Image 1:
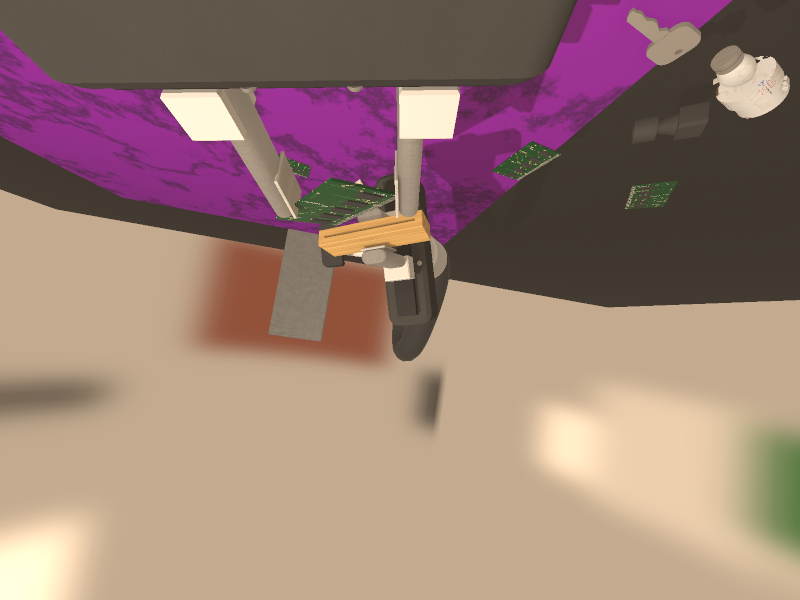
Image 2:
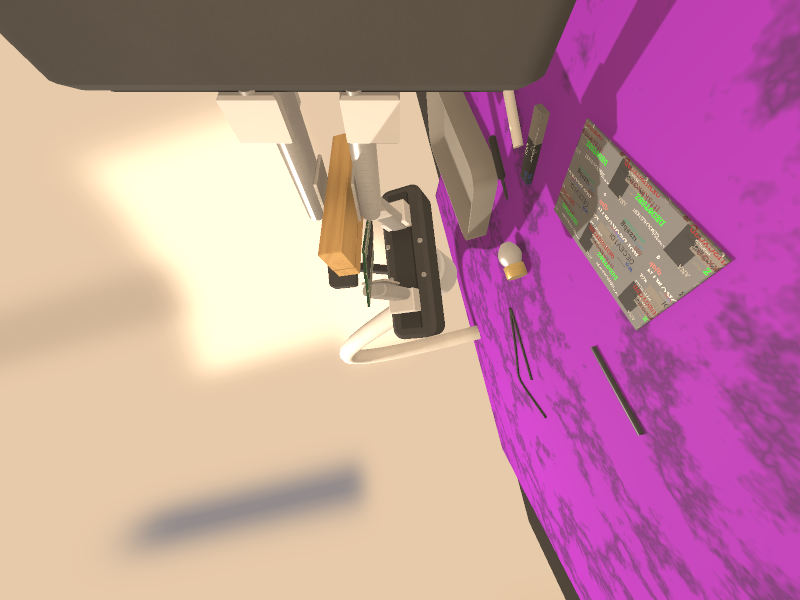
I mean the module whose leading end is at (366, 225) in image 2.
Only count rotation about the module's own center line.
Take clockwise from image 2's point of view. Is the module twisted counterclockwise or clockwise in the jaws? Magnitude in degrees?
6 degrees clockwise
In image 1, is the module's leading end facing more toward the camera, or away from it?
away
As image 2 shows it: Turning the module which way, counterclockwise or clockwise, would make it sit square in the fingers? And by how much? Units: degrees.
6 degrees counterclockwise
